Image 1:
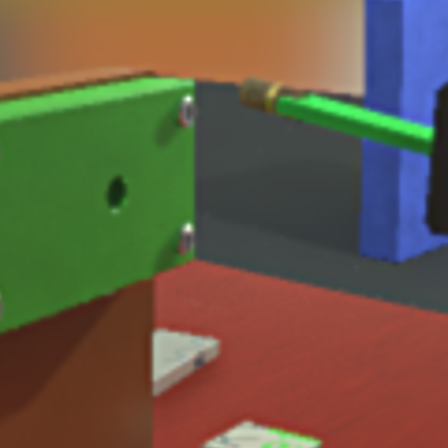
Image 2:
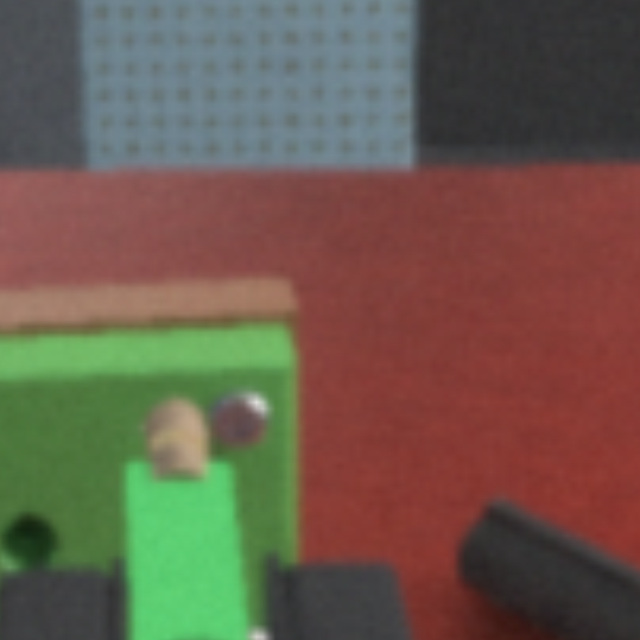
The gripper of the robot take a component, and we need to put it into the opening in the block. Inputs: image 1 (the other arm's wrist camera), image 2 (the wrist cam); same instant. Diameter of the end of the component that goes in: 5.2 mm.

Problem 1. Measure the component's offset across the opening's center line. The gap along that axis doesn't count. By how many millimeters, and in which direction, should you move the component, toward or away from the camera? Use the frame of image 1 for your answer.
10.1 mm toward the camera
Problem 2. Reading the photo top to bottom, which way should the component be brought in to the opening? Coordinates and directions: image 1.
Toward the bottom
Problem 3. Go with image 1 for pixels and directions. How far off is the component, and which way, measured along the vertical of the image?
20.3 mm toward the top
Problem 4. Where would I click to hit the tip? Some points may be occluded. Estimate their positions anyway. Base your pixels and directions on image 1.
(246, 90)
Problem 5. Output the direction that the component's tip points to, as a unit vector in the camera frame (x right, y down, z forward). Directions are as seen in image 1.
[-0.74, -0.20, 0.65]
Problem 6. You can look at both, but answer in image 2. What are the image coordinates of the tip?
(173, 425)
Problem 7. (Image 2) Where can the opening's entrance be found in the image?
(28, 544)
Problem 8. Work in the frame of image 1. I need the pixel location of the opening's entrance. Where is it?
(117, 193)
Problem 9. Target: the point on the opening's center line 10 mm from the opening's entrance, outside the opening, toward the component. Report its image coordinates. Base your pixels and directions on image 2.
(27, 585)
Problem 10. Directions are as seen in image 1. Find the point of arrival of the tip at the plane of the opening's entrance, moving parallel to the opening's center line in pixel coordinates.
(160, 84)
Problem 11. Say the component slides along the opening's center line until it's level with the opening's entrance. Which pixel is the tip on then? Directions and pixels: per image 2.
(164, 359)
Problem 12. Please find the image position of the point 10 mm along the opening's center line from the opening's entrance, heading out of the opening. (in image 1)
(164, 200)
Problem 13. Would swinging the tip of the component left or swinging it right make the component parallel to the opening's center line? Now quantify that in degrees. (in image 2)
left, 1.0°
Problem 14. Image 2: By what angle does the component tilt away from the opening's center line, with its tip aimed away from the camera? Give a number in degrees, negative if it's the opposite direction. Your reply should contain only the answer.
-10.0
